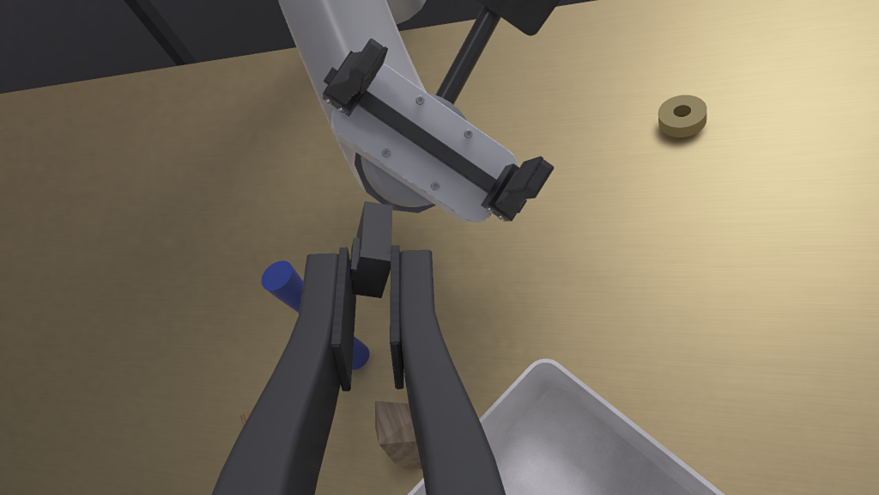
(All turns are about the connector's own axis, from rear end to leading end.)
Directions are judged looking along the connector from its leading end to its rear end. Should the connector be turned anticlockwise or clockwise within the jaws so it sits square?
clockwise
